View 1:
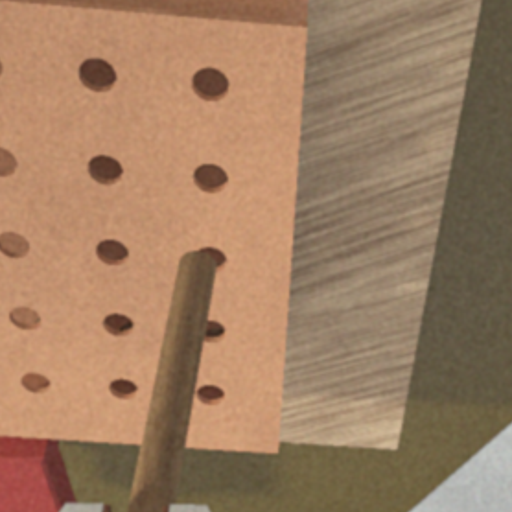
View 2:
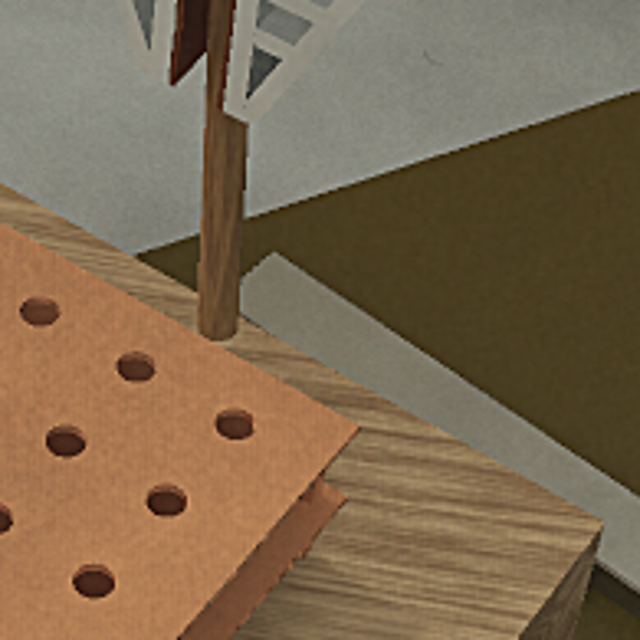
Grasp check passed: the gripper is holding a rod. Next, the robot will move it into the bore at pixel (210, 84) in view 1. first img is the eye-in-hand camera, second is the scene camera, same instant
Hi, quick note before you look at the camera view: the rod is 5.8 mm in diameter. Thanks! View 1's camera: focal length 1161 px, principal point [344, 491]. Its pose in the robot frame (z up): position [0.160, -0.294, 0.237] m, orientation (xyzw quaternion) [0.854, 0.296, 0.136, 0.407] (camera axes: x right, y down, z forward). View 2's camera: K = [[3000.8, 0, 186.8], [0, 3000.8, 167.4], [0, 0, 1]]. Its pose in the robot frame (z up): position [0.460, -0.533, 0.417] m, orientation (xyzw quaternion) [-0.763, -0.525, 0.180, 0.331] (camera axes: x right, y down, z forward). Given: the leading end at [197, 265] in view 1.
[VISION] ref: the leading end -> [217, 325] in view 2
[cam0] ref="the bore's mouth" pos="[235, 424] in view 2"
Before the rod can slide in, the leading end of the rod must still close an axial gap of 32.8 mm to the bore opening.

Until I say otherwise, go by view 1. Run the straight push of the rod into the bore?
No. Swing the rod's rear end 2 deg right, pivoting on its leading end. Shift the rod 2.0 mm left and 10.4 mm closer to the camera. Then slide it straight in.
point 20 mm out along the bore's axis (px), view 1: [199, 156]
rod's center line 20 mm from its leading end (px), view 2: [221, 229]
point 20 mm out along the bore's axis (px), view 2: [246, 338]
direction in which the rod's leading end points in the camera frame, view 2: [-0.02, 0.69, 0.72]
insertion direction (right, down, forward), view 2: [-0.07, 0.69, 0.72]
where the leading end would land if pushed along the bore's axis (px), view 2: [200, 470]
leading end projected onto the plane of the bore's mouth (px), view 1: [214, 140]

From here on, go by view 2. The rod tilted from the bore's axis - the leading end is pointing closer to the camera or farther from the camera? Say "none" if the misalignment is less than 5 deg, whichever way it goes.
none

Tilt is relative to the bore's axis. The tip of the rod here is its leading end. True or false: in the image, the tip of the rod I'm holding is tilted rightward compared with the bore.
True

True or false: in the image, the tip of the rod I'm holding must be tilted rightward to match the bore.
False
